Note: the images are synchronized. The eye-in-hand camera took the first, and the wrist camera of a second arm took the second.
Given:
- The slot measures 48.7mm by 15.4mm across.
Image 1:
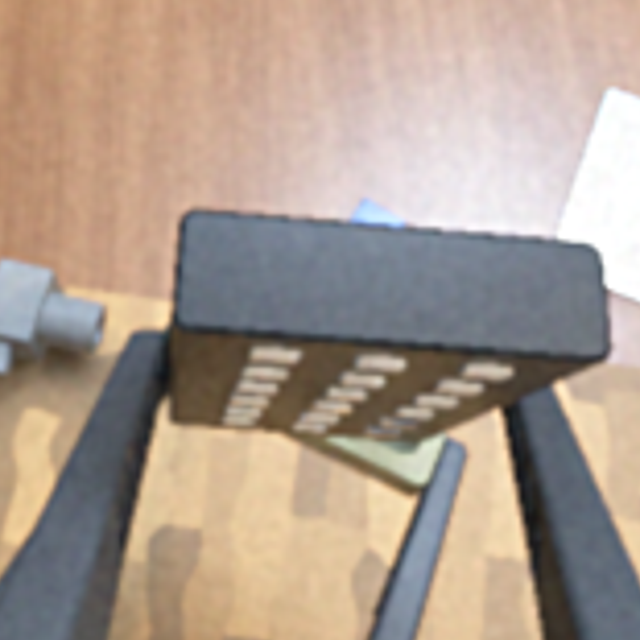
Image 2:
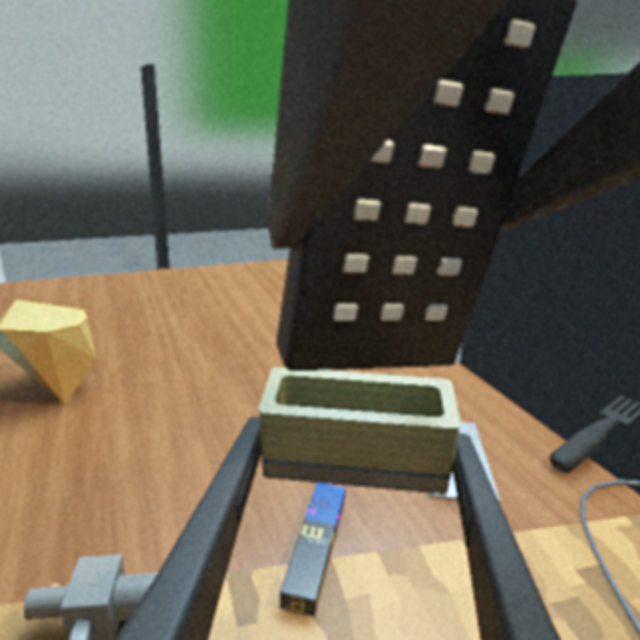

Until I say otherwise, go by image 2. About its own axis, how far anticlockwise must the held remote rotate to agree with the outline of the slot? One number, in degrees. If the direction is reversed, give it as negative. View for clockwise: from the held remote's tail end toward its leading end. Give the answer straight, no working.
-22

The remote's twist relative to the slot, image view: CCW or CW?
CCW

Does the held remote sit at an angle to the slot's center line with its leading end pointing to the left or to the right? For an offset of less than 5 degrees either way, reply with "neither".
left

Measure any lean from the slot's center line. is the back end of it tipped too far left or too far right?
right

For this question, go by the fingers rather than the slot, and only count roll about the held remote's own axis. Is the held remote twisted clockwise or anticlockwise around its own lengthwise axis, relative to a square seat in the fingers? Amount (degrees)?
0 degrees

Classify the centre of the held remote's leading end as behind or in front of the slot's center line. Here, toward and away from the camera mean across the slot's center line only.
in front

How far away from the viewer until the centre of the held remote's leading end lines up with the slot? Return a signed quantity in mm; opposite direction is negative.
9.5
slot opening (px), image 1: (314, 369)
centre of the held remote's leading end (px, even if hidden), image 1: (299, 396)
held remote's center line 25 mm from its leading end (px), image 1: (318, 374)
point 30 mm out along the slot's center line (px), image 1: (313, 331)
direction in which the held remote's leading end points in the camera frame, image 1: [-0.06, 0.39, 0.92]
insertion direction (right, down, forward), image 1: [0.07, 0.44, 0.89]
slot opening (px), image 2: (359, 395)
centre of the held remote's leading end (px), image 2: (366, 355)
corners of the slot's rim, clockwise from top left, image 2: (281, 374), (440, 385), (446, 418), (272, 404)
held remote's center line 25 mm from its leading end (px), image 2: (387, 268)
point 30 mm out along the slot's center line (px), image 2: (364, 304)
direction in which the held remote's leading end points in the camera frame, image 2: [-0.16, 0.88, 0.45]
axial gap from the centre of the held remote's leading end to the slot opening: 19.9 mm
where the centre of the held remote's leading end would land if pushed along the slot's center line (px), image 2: (362, 416)
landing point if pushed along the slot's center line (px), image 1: (301, 416)

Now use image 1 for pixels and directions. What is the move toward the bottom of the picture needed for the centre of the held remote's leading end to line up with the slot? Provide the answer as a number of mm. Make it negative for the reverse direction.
-9.1
